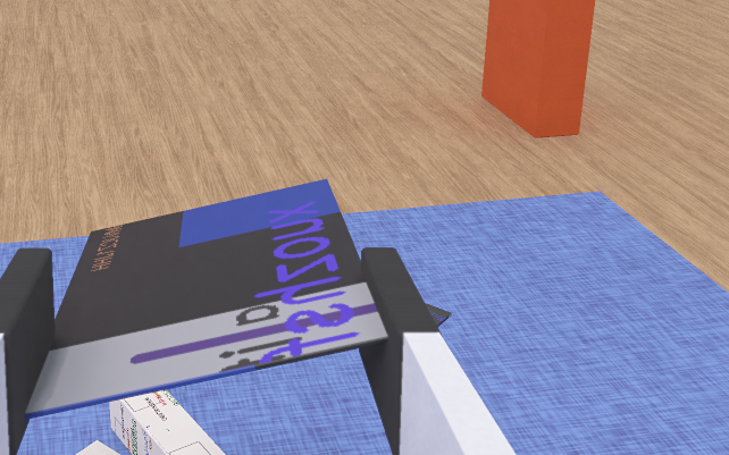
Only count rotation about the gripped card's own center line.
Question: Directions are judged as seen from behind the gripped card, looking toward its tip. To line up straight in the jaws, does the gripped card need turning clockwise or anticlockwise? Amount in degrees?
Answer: 13° clockwise
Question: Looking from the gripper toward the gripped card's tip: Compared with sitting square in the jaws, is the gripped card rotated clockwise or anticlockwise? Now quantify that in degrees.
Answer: 13° anticlockwise
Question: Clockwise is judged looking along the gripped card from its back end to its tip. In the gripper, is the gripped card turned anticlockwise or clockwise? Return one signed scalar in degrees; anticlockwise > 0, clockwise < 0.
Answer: 13
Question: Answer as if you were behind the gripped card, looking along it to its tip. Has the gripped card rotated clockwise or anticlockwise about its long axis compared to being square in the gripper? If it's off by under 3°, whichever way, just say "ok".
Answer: anticlockwise
